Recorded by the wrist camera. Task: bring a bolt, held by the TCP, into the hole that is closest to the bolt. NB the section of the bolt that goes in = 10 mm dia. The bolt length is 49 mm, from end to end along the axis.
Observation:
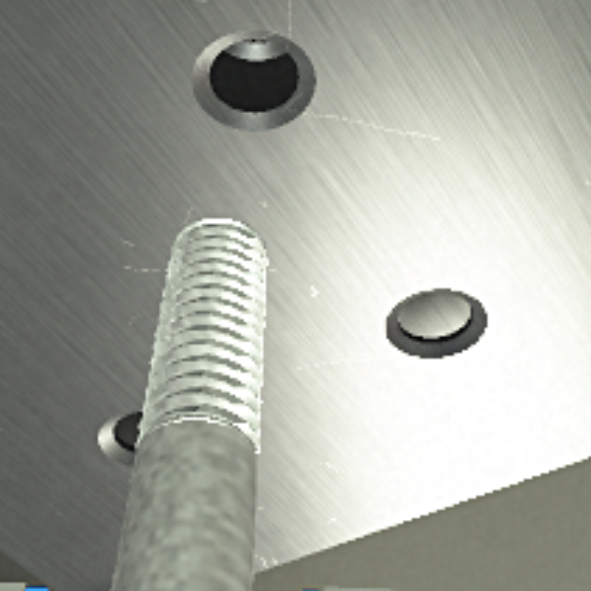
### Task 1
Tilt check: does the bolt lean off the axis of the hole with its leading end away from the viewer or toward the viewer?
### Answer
Away

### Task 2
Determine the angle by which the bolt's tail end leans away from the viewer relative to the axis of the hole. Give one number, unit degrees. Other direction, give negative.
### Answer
-4.1

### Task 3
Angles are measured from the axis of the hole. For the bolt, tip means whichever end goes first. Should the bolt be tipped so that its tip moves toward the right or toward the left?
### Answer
Its tip should move toward the left.

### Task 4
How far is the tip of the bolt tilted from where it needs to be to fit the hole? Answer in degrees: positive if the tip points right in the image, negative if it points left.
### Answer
+1.5°

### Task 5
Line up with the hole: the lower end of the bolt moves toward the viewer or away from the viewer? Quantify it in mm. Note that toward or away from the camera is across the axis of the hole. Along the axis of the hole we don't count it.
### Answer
Toward, 6 mm

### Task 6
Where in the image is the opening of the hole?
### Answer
[254, 82]

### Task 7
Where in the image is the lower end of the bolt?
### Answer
[219, 251]

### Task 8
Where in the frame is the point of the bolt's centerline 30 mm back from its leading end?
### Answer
[187, 546]

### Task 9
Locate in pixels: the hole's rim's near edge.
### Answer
[256, 45]

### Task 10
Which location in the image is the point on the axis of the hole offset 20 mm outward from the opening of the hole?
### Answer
[249, 203]

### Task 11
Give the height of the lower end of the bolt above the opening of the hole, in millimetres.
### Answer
21 mm

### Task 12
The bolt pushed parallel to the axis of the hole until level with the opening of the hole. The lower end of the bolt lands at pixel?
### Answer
[228, 122]

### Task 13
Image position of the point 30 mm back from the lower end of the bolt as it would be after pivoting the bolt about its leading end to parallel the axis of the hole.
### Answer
[197, 564]
